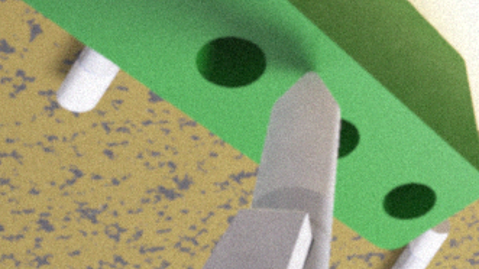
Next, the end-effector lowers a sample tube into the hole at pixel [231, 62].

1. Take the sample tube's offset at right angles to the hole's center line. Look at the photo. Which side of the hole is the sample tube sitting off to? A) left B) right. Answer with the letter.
B
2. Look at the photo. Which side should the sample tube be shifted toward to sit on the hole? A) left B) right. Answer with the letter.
A
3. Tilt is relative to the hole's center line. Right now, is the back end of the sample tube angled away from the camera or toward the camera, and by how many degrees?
Toward the camera, 2 degrees
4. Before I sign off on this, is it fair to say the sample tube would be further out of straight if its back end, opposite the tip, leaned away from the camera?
No
